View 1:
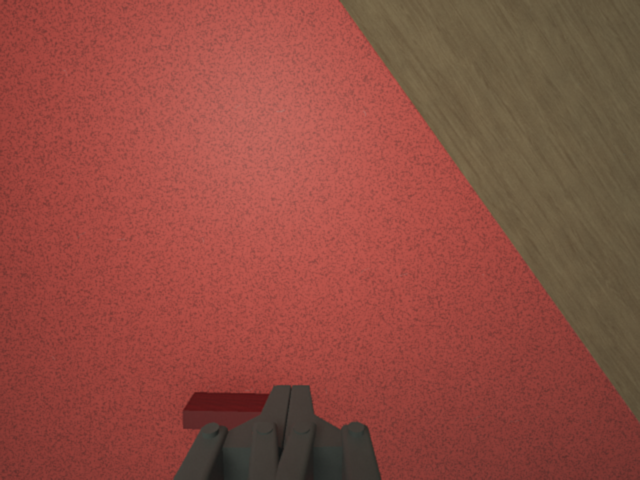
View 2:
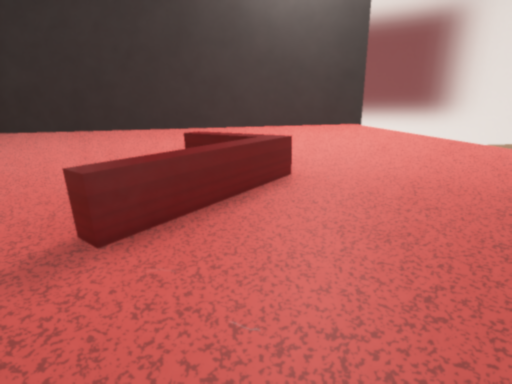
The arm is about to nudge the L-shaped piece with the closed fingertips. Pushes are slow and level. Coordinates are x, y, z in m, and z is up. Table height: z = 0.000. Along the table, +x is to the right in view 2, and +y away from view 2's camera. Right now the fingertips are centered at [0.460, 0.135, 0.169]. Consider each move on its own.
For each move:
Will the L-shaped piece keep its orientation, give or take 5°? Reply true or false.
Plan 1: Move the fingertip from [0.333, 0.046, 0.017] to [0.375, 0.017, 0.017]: true
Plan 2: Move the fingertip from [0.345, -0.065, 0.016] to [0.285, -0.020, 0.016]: false
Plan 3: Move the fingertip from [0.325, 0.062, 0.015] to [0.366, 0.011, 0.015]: true
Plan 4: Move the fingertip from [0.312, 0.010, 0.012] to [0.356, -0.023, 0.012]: false
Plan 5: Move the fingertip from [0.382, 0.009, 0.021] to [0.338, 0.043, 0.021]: true
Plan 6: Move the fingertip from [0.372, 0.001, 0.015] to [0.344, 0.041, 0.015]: true
